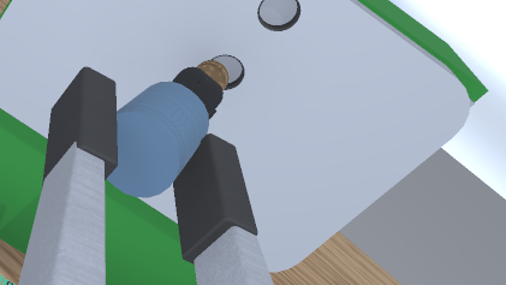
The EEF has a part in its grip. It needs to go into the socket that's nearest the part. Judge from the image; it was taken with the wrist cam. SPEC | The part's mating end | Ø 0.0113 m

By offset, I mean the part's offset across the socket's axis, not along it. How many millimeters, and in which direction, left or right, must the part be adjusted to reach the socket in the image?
4.2 mm, right
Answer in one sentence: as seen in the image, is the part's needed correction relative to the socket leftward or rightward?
Its needed correction is rightward.
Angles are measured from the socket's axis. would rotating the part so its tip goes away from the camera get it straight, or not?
no
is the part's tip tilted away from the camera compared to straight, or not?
yes
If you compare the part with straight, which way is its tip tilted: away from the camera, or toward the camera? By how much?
Away from the camera, 14 degrees
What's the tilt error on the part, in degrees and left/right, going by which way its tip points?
11° right
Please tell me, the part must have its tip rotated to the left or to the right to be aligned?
To the left.
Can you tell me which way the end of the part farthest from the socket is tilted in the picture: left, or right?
Left
